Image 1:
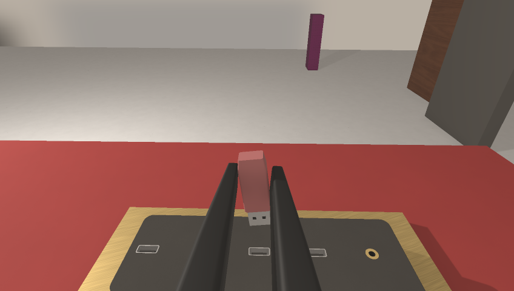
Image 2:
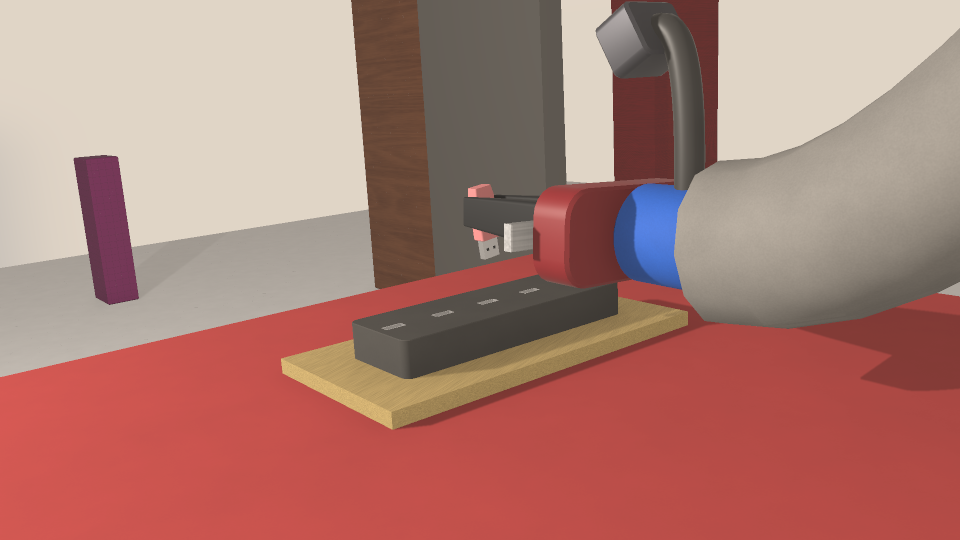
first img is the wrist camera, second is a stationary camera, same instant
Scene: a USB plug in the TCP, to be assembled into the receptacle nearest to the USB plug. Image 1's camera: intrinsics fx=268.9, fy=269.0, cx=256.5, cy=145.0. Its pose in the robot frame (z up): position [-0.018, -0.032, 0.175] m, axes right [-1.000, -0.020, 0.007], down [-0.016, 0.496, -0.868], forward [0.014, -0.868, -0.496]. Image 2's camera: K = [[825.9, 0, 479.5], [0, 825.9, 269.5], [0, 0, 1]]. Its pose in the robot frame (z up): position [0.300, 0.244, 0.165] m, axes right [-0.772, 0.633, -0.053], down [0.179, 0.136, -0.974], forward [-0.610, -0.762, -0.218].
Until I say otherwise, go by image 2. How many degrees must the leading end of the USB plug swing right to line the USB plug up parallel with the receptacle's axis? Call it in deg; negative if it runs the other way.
-6
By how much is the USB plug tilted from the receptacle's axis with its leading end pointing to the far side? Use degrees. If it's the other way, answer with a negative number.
+4
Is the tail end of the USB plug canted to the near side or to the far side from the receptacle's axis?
Near side
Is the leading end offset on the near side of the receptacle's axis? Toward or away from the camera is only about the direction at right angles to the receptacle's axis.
Yes
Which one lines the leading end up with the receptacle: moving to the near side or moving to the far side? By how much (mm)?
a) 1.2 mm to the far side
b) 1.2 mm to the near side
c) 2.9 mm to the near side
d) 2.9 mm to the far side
d
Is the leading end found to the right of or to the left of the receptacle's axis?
Right
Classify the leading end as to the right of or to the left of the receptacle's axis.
Right
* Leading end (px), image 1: [260, 222]
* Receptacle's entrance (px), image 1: [259, 251]
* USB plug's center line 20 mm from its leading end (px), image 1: [256, 194]
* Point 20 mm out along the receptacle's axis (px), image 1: [259, 228]
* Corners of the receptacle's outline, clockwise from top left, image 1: [249, 247], [268, 248], [269, 254], [249, 254]
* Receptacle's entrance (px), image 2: [487, 301]
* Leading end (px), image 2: [490, 256]
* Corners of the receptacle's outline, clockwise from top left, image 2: [477, 303], [492, 299], [497, 300], [482, 304]
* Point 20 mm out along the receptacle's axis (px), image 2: [486, 270]
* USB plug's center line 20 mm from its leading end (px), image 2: [485, 225]
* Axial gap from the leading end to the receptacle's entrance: 29.5 mm
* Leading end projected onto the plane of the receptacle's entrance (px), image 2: [492, 302]
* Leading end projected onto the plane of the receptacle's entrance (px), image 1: [259, 256]
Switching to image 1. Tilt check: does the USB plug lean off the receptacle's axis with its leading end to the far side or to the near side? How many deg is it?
1° to the near side
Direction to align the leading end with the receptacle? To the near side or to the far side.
Far side
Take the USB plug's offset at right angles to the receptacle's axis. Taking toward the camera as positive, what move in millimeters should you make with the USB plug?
-4.1 mm
